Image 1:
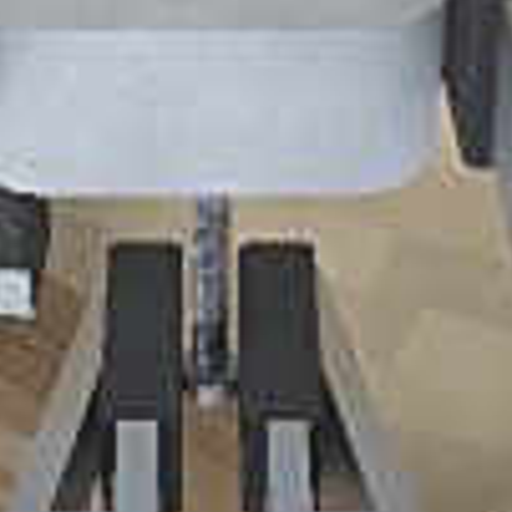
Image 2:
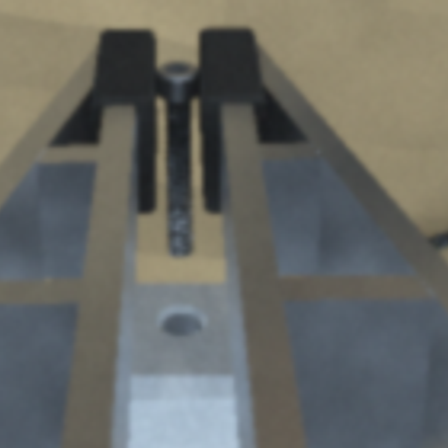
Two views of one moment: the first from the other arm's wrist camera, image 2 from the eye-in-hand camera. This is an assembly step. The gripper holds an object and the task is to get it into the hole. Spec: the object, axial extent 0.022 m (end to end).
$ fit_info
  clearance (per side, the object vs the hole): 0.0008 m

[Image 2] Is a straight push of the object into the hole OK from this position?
Yes. It's lined up and straight, so guide it straight in.
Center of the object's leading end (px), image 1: (211, 190)
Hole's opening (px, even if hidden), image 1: (212, 98)
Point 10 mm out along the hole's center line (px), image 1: (211, 196)
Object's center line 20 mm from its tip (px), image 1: (211, 366)
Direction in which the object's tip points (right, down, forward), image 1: [0.00, -0.81, -0.58]
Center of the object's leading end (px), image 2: (180, 251)
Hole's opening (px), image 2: (181, 320)
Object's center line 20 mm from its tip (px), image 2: (177, 90)
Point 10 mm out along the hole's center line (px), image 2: (180, 246)
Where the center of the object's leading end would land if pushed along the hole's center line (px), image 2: (181, 320)
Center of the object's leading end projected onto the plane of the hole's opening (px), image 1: (212, 98)
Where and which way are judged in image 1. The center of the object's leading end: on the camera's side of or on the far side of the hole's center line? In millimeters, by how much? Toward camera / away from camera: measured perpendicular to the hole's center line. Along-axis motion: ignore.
0.0 mm
